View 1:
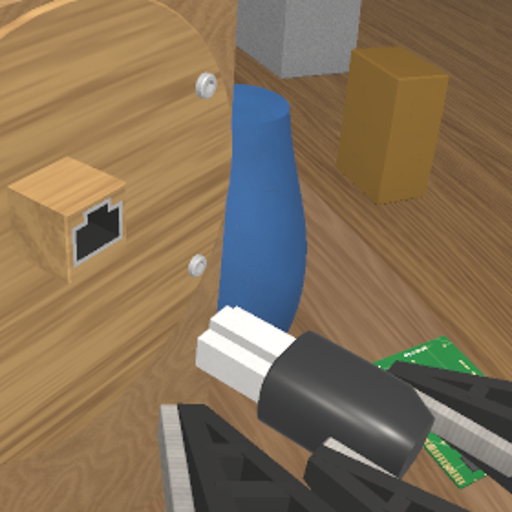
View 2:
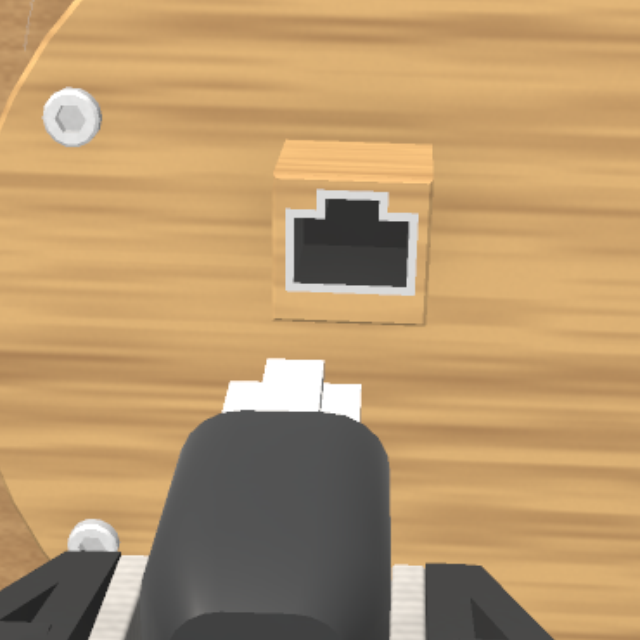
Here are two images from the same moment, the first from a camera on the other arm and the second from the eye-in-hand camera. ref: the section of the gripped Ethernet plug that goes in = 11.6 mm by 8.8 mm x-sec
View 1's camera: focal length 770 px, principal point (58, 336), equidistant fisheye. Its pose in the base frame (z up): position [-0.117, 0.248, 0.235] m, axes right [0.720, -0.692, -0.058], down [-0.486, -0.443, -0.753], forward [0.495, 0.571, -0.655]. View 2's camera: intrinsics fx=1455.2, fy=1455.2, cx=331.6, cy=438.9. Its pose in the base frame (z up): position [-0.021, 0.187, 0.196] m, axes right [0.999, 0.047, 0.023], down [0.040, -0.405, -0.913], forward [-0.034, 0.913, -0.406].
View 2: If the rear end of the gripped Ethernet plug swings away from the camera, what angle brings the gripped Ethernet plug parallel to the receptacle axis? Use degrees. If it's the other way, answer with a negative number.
-1

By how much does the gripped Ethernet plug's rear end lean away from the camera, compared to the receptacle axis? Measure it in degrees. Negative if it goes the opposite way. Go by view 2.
1

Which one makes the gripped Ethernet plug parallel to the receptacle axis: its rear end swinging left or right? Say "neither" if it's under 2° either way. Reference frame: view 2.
neither

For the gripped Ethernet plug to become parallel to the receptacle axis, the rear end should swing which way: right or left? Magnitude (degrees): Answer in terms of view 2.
Left, 1°

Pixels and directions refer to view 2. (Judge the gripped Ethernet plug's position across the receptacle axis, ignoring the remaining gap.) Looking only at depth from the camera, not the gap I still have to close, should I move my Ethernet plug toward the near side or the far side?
Toward the near side.

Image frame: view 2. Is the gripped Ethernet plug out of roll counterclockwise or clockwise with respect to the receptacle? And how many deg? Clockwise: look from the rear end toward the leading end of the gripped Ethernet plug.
Counterclockwise, 1°

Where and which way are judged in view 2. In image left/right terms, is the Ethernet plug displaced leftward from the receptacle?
Yes
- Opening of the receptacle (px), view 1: (98, 233)
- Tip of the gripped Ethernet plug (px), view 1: (215, 335)
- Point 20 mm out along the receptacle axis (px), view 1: (175, 273)
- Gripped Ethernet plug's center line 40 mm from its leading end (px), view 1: (407, 446)
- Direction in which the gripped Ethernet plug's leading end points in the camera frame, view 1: [-0.70, -0.45, 0.55]
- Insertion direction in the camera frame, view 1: [-0.69, -0.45, 0.57]
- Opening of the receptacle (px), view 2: (350, 252)
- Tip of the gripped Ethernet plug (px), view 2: (295, 415)
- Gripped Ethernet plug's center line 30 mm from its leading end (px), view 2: (271, 588)
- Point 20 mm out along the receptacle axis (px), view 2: (342, 312)
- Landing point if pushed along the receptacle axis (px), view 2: (317, 300)
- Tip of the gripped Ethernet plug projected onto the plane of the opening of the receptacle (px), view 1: (87, 263)

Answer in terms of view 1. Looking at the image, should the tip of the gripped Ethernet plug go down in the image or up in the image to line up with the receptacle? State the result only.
Up

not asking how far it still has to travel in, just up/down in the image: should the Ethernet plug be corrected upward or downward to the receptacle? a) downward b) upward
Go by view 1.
b
